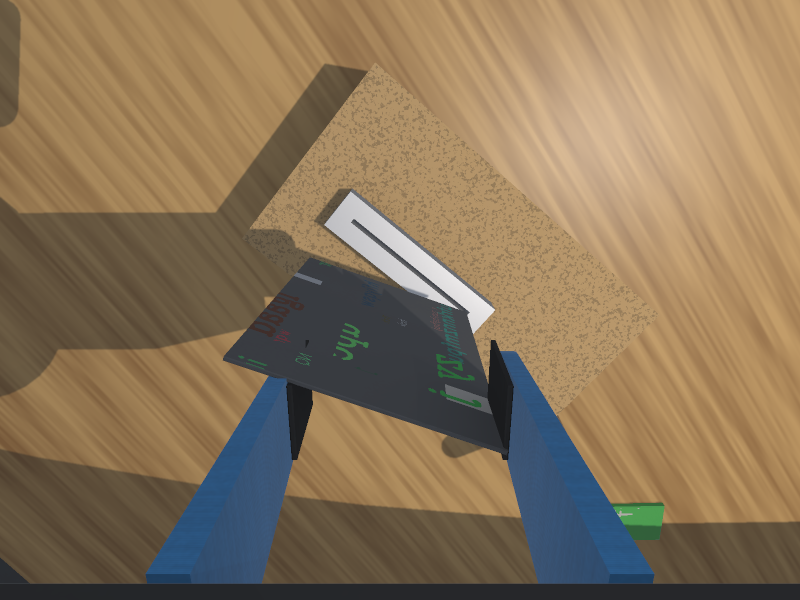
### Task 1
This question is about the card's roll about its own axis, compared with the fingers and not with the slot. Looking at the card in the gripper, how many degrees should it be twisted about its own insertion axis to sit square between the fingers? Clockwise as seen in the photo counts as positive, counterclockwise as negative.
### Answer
-20°
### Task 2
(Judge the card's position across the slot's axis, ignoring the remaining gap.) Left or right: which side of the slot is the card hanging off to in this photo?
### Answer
left
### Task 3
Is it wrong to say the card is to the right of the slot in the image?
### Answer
Yes
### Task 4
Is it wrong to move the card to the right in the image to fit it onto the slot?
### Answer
No
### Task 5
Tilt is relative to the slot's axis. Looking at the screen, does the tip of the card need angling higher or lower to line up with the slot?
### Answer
Higher
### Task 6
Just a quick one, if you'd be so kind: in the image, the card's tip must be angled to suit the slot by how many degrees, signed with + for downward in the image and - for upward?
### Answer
-2°
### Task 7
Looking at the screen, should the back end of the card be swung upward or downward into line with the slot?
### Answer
downward
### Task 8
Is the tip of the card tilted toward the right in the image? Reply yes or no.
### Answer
yes
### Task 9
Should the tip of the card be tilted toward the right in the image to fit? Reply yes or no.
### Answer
no
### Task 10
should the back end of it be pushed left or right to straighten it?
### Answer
right
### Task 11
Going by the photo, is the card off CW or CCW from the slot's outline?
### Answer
It's off 20° CCW.
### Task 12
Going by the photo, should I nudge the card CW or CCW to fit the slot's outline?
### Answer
Nudge it 20° CW.
